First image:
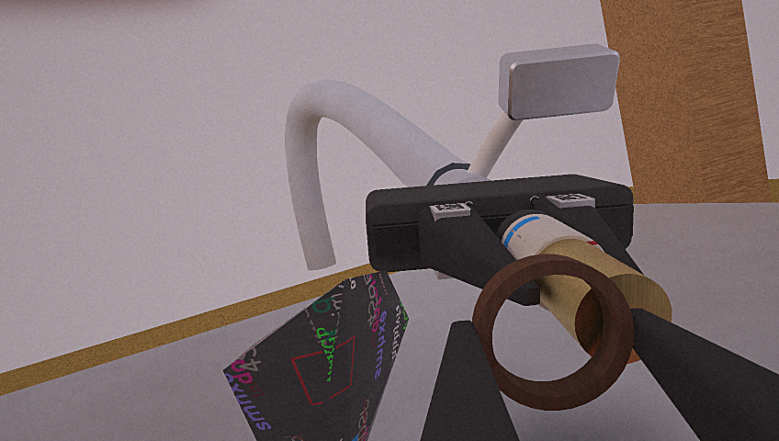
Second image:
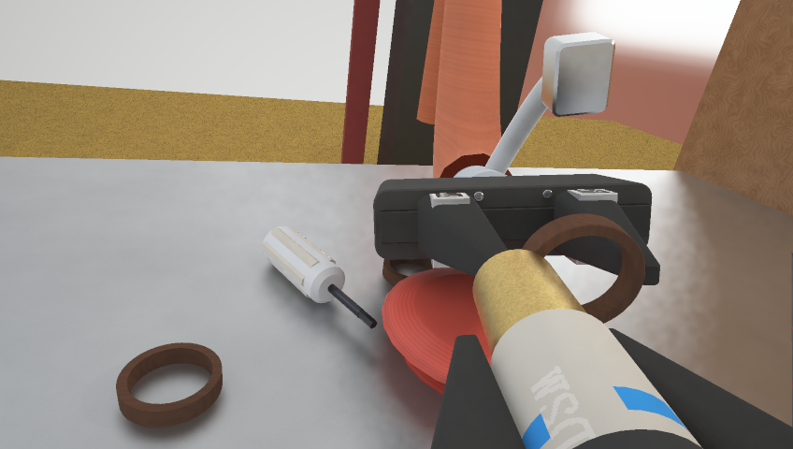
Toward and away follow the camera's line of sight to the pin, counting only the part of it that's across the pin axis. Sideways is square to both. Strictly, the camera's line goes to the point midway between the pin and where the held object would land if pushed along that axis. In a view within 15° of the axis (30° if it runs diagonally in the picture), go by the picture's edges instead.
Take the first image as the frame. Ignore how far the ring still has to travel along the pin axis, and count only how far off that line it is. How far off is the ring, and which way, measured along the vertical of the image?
15.3 mm toward the bottom
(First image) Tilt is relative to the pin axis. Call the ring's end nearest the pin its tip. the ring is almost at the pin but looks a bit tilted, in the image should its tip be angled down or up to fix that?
its tip should be angled up.
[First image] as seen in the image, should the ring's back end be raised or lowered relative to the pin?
it should be lowered.
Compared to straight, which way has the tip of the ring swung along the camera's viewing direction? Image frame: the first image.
Away from the camera
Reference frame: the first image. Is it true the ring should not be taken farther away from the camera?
No
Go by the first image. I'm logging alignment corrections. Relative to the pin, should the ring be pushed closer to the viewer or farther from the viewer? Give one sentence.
It should be pushed farther from the viewer.
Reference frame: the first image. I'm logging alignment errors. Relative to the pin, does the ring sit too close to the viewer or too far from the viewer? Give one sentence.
It sits too close to the viewer.
